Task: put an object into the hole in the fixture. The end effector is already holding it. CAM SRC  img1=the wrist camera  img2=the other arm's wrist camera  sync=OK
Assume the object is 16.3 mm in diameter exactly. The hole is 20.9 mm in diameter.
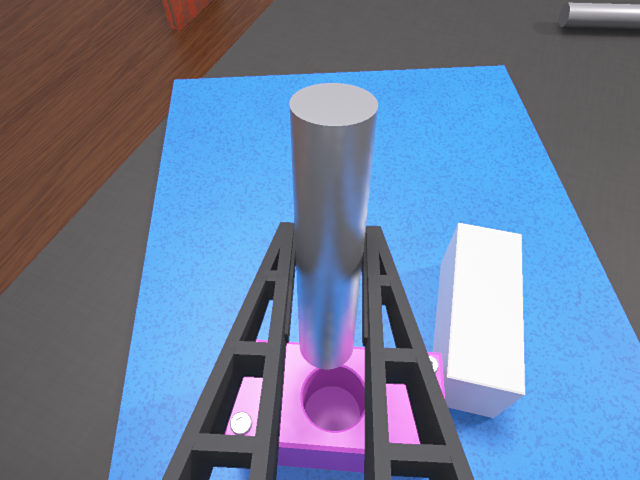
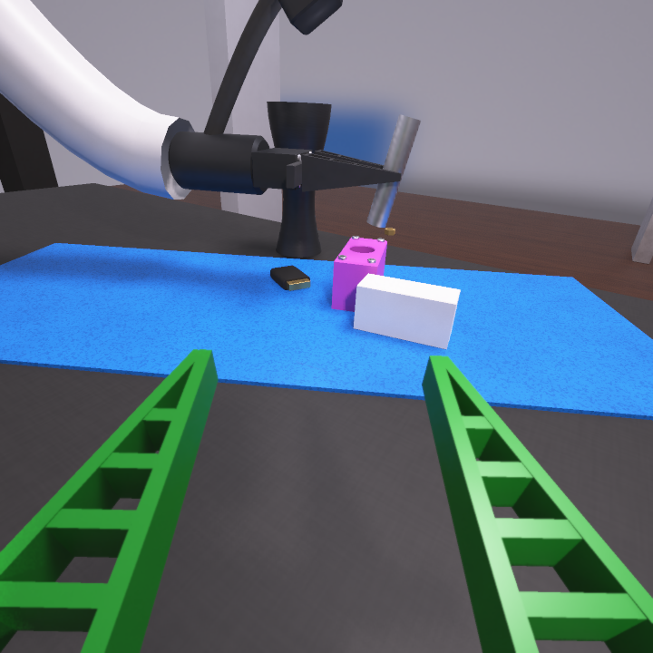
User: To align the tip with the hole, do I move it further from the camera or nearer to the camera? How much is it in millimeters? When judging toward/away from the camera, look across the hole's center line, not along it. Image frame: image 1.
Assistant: nearer, 9.3 mm
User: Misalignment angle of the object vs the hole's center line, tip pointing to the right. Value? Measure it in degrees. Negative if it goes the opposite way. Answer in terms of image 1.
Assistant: +0.9
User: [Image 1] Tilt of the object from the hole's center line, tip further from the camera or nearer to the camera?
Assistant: nearer
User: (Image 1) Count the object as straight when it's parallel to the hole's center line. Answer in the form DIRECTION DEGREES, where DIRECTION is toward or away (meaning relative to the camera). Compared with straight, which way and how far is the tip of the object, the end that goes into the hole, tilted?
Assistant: toward 12.2
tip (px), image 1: (326, 344)
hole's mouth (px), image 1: (334, 396)
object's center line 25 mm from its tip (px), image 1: (328, 291)
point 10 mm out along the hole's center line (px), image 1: (335, 387)
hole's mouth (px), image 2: (362, 248)
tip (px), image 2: (376, 223)
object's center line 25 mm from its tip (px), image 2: (385, 193)
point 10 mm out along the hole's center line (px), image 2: (363, 237)
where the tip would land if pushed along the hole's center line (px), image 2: (373, 248)
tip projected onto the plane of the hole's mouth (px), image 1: (325, 367)
